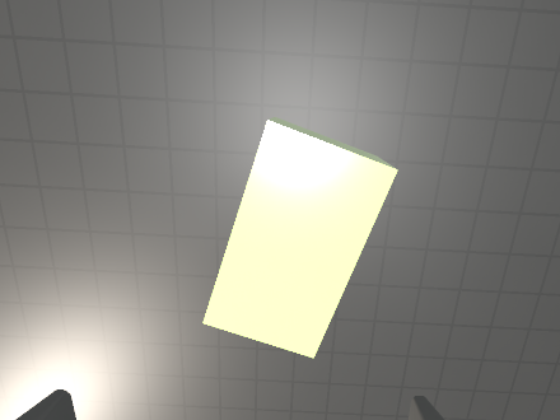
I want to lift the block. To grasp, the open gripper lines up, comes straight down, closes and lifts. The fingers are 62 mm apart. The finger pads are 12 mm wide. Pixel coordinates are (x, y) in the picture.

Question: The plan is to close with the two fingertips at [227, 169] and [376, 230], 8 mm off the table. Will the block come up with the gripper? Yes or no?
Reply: Yes
